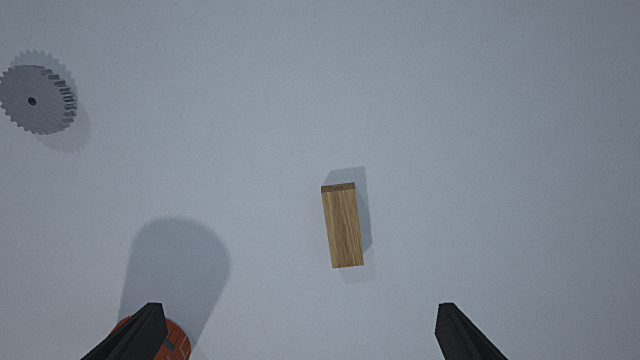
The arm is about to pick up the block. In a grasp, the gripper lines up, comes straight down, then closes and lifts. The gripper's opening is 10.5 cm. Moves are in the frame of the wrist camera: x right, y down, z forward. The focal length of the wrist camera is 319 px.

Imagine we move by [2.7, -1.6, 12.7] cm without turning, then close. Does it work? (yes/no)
yes

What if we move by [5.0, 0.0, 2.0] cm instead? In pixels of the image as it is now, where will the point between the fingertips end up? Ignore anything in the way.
[414, 298]

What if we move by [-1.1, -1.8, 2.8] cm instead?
[279, 253]

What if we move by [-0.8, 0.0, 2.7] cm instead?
[287, 293]

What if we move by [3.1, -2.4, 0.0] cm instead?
[380, 256]

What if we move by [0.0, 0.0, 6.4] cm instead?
[307, 271]

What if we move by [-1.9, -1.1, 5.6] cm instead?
[272, 255]

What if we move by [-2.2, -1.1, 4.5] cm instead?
[263, 259]
